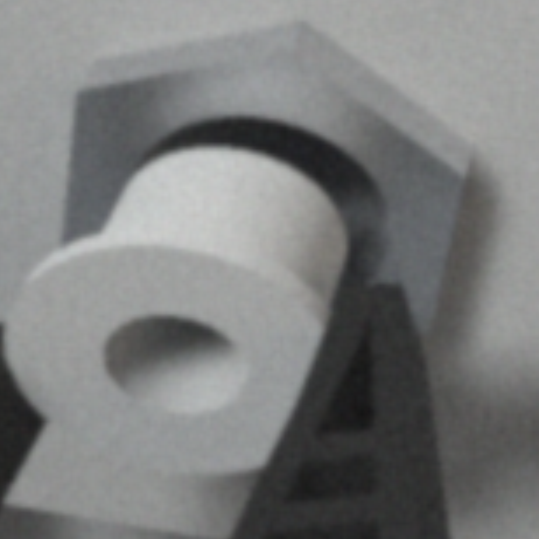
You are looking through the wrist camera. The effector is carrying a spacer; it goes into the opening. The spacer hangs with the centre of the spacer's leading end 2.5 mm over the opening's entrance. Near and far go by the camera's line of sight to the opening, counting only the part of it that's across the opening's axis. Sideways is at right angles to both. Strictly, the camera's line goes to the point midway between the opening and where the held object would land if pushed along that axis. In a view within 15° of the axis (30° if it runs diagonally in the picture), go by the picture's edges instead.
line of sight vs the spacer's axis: 43 degrees
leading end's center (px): [234, 233]
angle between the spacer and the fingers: 4 degrees
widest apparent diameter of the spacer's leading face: 231 px
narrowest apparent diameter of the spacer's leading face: 158 px
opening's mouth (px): [262, 216]
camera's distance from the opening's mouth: 18.7 cm
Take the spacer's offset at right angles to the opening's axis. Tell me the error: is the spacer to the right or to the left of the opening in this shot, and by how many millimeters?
To the left, 1.5 millimeters
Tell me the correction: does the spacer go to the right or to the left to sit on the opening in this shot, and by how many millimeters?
To the right, 1.5 millimeters
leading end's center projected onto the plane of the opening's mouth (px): [242, 216]
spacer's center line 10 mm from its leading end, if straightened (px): [200, 306]
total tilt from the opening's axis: 2 degrees
